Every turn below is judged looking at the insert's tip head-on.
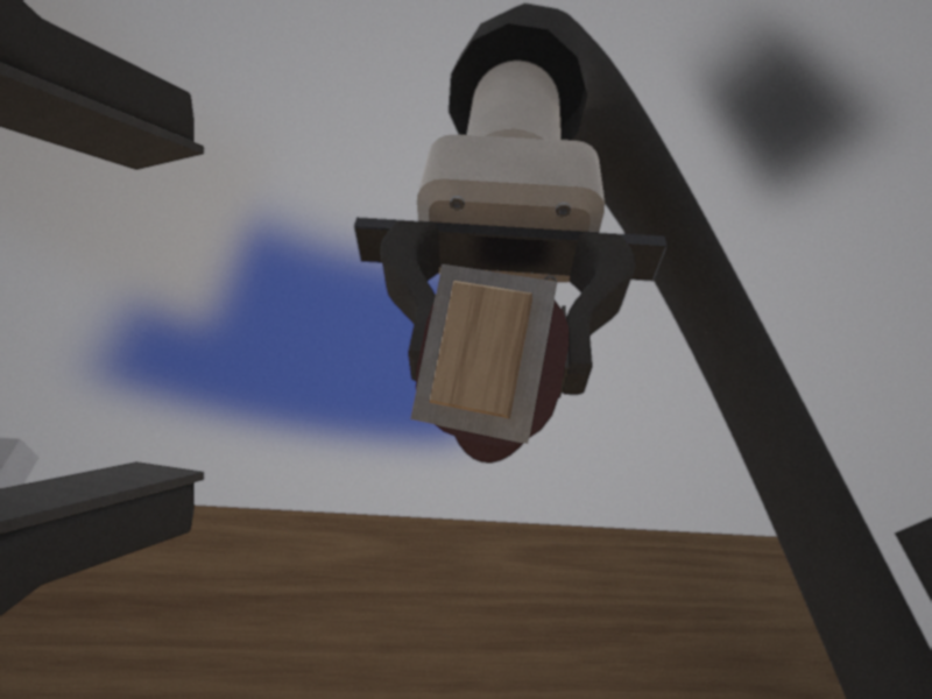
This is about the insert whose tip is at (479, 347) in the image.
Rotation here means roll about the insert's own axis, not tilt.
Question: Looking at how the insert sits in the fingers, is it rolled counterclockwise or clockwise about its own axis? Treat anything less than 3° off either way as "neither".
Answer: clockwise
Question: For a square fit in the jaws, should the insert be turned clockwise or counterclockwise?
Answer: counterclockwise
